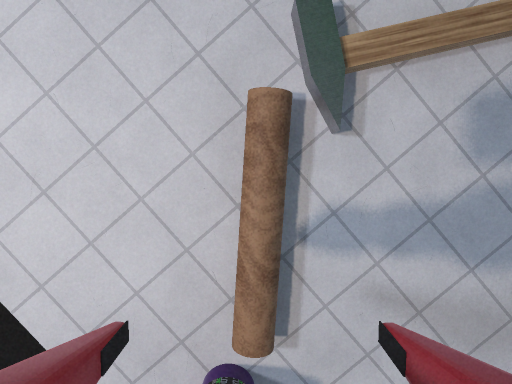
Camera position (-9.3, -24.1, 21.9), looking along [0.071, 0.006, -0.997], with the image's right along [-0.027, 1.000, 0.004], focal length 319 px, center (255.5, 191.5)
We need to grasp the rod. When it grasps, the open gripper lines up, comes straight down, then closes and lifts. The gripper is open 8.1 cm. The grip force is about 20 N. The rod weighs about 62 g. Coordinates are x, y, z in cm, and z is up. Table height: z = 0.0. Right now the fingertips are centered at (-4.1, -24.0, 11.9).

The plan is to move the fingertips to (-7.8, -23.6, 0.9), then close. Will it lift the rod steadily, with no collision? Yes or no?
Yes

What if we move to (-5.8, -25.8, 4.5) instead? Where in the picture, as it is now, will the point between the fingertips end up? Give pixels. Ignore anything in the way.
(222, 232)

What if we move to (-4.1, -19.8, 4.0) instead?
(326, 263)

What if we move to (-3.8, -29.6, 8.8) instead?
(119, 297)

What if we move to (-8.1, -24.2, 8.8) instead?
(249, 198)
